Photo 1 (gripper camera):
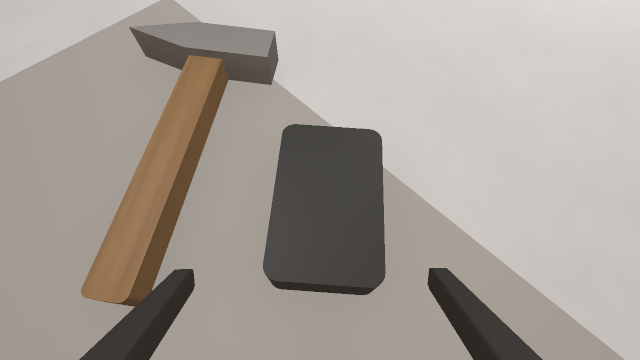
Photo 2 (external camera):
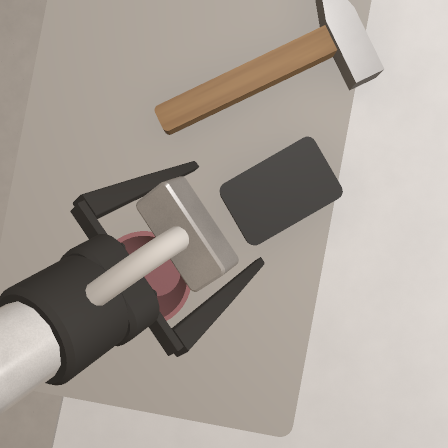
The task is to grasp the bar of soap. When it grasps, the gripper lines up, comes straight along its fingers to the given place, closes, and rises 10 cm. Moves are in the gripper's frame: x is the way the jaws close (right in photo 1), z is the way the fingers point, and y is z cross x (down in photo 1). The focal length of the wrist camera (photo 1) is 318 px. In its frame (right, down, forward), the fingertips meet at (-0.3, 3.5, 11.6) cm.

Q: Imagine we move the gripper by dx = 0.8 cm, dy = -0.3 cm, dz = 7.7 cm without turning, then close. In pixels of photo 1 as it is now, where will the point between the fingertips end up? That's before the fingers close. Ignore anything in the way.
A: (325, 205)

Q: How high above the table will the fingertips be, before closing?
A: 1.0 cm

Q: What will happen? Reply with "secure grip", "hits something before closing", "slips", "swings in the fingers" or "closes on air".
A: secure grip
